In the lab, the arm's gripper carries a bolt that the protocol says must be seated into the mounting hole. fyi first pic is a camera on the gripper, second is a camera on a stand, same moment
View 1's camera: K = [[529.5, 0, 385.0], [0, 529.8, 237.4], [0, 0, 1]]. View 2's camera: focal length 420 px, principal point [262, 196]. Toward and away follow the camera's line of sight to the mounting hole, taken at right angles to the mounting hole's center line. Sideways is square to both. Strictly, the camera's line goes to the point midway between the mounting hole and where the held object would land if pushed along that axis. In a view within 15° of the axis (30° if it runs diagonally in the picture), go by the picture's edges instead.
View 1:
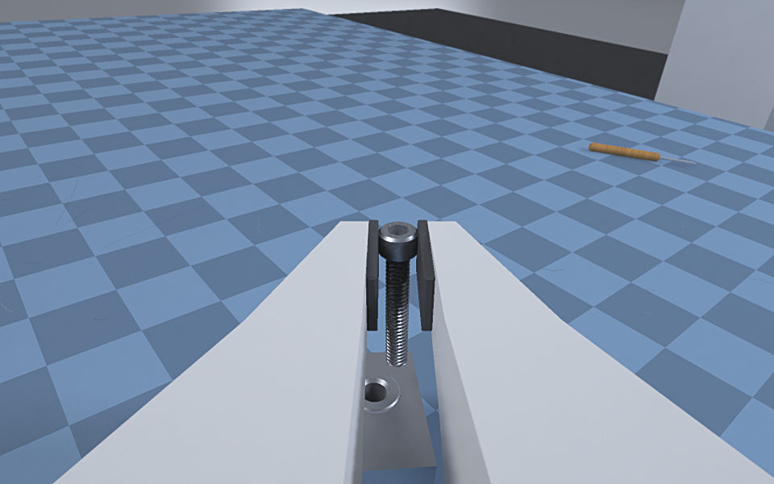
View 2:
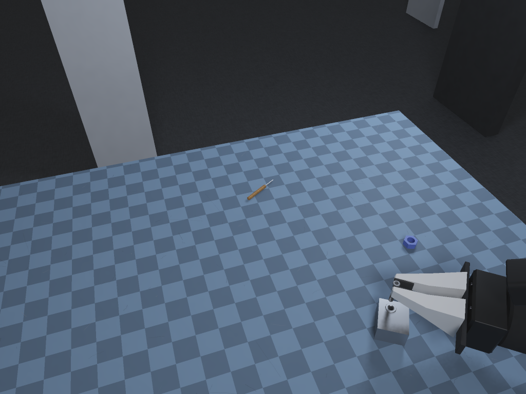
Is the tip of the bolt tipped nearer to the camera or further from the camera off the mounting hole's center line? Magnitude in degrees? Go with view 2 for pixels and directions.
further, 3.0 deg
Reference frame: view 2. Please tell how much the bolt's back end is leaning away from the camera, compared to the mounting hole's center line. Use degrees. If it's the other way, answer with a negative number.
-3.0
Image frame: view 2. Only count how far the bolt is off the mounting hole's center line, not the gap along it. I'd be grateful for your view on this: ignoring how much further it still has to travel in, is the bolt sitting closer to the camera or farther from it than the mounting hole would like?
farther
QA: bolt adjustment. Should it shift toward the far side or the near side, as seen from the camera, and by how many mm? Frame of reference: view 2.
Near side, 5 mm
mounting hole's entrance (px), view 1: [374, 389]
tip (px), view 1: [396, 360]
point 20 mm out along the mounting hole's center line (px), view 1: [377, 333]
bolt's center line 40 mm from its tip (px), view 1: [398, 230]
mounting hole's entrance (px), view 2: [390, 307]
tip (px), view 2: [390, 300]
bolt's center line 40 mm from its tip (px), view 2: [396, 283]
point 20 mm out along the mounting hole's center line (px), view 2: [393, 299]
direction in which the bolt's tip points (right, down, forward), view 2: [0.03, 0.71, 0.70]
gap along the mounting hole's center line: 8 mm
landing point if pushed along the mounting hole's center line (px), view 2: [389, 303]
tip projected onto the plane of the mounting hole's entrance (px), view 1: [394, 383]
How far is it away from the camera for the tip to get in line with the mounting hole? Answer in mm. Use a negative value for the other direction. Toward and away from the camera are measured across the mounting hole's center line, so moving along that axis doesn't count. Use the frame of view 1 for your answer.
-3
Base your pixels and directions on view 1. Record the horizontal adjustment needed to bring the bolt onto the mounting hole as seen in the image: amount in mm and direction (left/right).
5 mm left
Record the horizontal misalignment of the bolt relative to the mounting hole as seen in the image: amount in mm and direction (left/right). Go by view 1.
5 mm right
